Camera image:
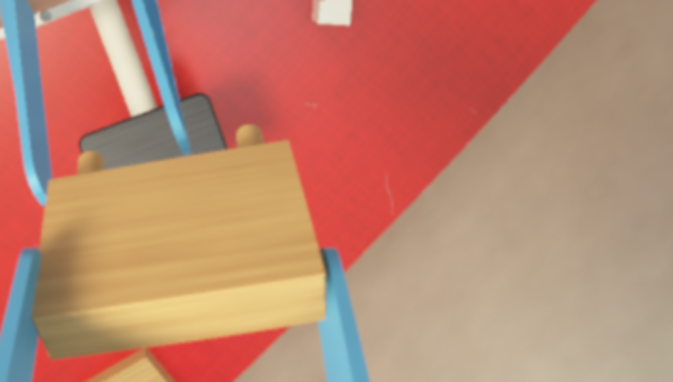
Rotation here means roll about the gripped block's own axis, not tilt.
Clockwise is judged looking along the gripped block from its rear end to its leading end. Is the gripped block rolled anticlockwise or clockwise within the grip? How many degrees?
10° anticlockwise
